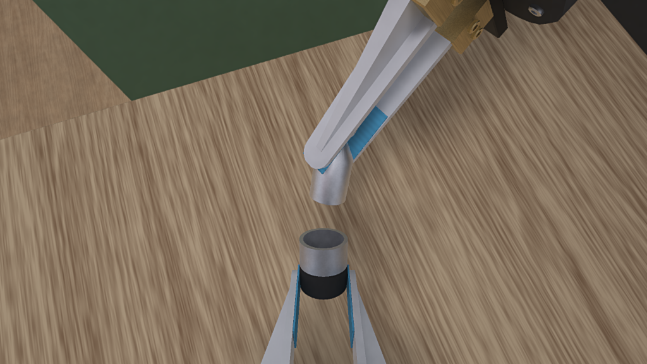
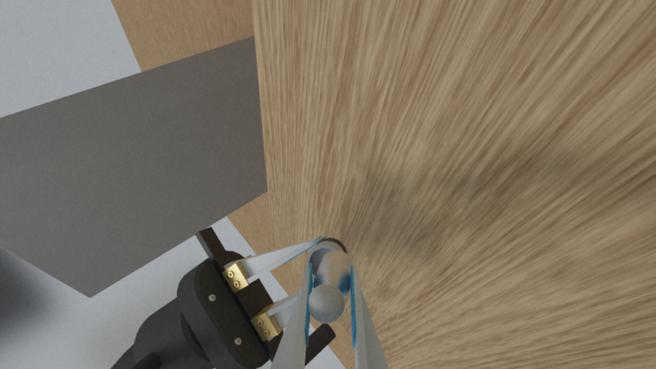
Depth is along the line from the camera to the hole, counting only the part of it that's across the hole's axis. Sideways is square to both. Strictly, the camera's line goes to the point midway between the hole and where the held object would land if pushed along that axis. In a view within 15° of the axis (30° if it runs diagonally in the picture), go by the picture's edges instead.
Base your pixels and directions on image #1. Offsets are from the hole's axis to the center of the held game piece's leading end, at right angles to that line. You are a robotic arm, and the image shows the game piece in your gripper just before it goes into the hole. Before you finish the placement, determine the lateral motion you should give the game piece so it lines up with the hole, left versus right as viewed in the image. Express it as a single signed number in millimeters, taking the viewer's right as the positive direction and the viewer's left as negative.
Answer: -1.7 mm
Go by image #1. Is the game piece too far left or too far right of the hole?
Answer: right
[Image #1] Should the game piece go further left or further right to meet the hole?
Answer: left
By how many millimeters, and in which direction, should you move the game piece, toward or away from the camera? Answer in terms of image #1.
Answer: 9.6 mm toward the camera
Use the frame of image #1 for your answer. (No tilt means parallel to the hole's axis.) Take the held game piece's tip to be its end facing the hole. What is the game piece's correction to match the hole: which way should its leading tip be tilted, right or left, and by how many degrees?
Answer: Right, 9 degrees
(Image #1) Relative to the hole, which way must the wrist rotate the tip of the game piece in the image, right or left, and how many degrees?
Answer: Right, 9 degrees
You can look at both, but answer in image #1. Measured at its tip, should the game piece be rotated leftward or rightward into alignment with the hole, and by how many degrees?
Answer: Rightward, 9°
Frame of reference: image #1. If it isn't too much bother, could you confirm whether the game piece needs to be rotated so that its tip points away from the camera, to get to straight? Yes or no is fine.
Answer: No
